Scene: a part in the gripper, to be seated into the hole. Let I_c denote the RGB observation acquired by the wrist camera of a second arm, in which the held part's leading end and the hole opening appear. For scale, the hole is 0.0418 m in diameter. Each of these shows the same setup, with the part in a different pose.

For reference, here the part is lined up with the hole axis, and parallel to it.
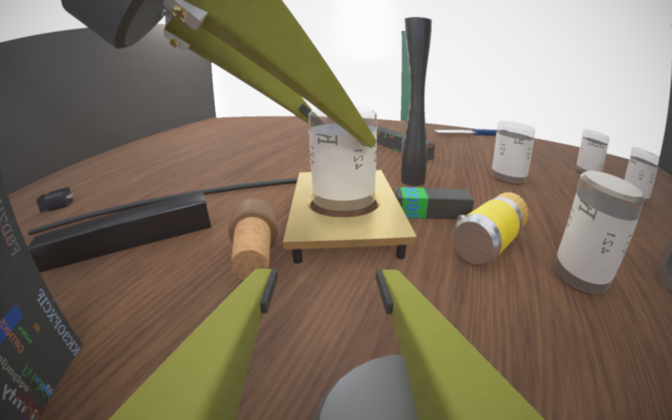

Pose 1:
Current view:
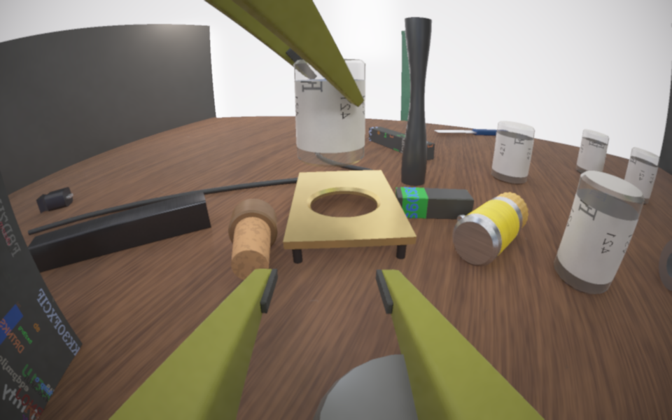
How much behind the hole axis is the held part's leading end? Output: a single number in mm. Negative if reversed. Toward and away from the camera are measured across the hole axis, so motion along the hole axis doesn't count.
-2.9
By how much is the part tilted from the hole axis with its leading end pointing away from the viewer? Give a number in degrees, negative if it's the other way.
+1
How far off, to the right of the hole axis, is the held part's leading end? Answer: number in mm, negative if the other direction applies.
-7.2
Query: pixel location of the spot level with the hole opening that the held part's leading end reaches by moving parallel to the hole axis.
[332, 202]
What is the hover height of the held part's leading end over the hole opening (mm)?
28.1 mm

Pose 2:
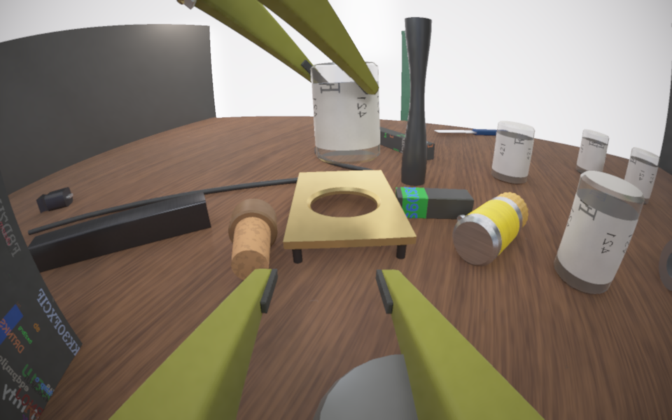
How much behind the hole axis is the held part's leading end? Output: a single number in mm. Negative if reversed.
+5.6
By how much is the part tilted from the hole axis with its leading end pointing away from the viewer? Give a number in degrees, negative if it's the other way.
-1
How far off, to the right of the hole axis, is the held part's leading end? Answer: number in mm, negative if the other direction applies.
+2.9
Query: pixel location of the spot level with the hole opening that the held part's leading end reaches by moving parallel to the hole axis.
[348, 196]
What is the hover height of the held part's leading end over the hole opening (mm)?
26.5 mm

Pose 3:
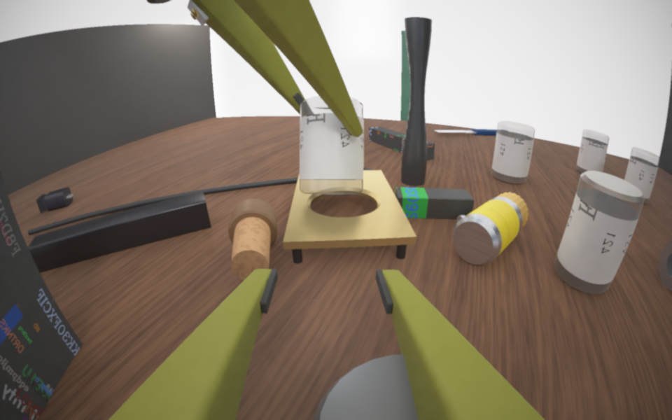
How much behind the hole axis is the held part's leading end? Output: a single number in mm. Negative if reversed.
-3.0
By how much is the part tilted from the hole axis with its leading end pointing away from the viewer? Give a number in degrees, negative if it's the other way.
-21
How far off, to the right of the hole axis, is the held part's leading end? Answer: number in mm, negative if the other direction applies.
-7.5
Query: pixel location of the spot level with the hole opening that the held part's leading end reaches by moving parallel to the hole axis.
[331, 202]
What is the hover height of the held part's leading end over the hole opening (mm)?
6.2 mm

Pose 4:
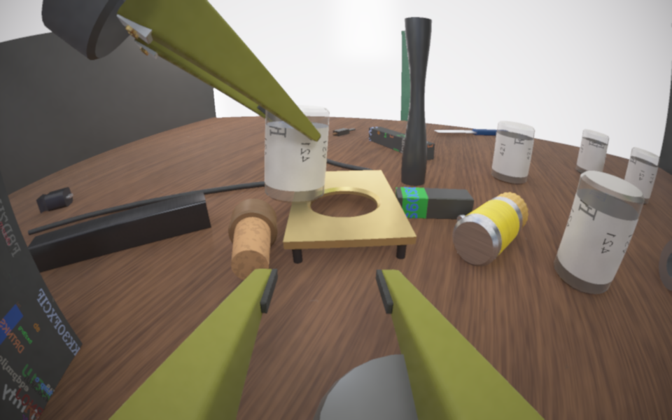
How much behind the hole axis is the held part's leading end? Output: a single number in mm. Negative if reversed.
+10.0
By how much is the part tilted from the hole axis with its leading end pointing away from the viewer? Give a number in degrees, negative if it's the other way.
-3
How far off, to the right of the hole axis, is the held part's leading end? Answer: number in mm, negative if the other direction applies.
-30.7
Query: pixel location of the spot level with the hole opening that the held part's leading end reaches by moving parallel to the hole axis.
[294, 196]
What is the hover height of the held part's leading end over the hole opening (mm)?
2.0 mm

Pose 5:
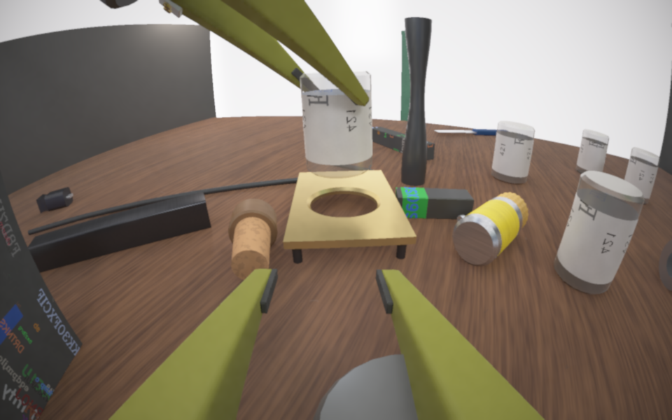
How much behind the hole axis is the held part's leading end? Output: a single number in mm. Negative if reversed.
-1.4
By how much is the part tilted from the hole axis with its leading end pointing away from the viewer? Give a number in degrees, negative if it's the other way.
+2
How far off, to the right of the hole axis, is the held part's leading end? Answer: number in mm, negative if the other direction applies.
-2.3
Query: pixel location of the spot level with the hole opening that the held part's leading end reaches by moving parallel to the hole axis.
[340, 201]
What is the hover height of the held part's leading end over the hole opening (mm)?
21.6 mm

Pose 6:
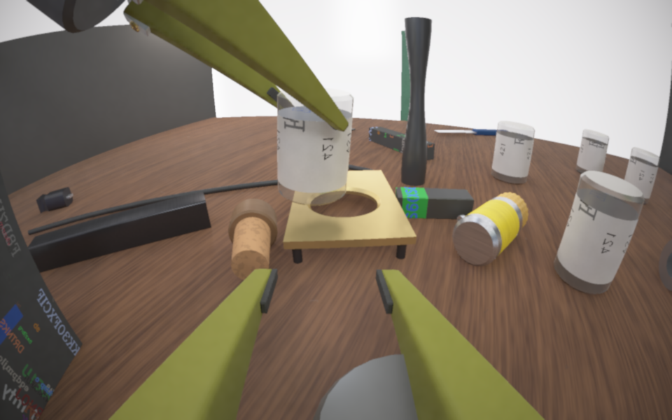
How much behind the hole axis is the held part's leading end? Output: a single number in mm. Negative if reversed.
-12.1
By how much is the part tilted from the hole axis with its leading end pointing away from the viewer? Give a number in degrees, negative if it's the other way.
+4
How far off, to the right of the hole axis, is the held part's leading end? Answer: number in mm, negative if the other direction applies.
-18.4
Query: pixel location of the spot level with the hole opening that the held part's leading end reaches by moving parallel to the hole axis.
[313, 210]
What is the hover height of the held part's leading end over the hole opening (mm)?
12.0 mm

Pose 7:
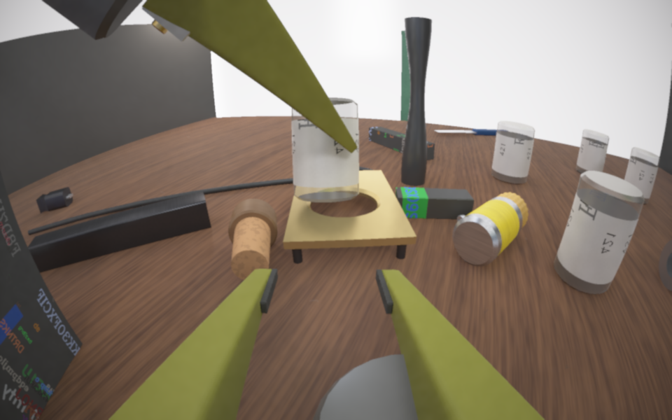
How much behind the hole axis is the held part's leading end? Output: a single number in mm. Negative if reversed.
-6.6
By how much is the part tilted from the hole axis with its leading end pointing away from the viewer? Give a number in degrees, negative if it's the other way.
-13
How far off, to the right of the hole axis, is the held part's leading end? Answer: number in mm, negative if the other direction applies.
-10.3
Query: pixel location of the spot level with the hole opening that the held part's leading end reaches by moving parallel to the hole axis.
[326, 205]
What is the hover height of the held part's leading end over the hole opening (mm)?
5.7 mm
